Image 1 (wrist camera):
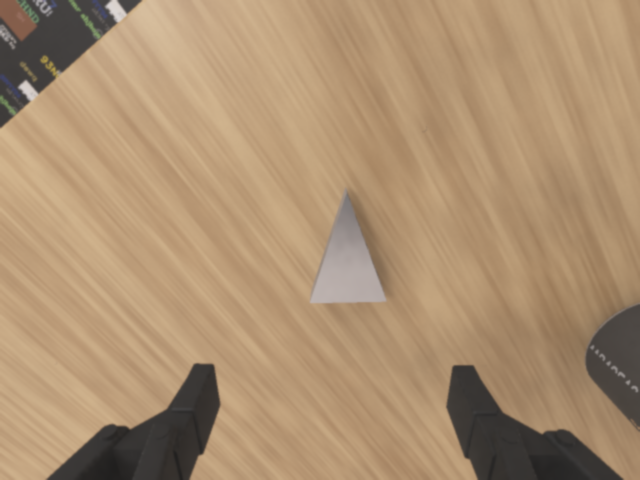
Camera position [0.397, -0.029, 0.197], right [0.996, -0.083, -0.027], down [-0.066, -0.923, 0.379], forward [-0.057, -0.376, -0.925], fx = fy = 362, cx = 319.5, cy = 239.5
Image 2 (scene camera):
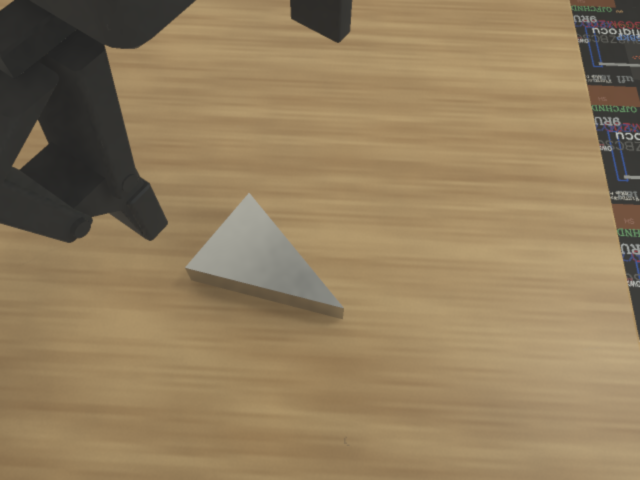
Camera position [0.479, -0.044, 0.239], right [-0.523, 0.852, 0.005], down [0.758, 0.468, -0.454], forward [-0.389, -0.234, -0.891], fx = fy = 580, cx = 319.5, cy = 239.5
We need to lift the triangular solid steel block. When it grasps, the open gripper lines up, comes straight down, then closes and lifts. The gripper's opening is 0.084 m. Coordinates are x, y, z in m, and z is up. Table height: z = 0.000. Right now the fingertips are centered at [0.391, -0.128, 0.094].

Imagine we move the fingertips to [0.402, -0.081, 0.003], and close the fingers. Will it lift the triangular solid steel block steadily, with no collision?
Yes
